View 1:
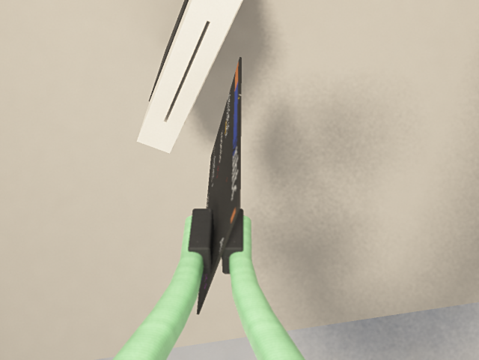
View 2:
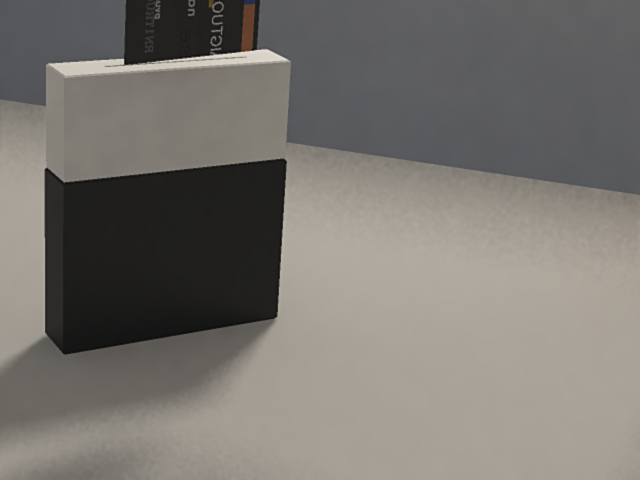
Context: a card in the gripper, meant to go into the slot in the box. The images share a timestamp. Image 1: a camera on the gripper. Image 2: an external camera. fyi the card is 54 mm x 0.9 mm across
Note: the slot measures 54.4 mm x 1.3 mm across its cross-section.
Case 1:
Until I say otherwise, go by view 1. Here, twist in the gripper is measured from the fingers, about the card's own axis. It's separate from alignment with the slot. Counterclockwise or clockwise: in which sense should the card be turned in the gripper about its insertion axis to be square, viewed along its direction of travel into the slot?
Counterclockwise
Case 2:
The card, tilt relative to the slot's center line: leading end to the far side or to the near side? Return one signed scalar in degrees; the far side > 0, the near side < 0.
1
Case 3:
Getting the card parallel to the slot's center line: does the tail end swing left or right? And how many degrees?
1° left
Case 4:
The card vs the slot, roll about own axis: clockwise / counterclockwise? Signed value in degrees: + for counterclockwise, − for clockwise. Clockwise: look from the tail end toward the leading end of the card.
10
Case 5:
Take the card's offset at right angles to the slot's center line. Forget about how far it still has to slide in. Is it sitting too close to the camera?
No
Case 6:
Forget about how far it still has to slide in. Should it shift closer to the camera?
Yes
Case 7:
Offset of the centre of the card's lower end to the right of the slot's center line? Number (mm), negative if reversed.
19.8
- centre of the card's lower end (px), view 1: [224, 111]
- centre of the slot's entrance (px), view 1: [184, 76]
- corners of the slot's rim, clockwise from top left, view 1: [206, 23], [209, 24], [167, 121], [164, 120]
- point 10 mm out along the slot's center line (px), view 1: [182, 88]
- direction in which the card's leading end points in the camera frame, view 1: [0.00, -0.67, 0.75]
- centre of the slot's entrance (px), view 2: [177, 61]
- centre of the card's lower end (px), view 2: [192, 57]
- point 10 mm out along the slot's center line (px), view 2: [178, 33]
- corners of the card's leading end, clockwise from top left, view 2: [127, 64], [252, 50], [253, 50], [129, 64]
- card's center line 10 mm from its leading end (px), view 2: [194, 28]
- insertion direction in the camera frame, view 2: [-0.07, 0.93, 0.36]
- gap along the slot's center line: 7.0 mm
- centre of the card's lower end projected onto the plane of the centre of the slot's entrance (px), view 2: [192, 77]
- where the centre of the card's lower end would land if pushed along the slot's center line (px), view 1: [225, 102]
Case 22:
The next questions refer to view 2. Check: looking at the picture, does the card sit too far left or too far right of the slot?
Too far right
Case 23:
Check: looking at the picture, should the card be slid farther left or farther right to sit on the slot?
Farther left
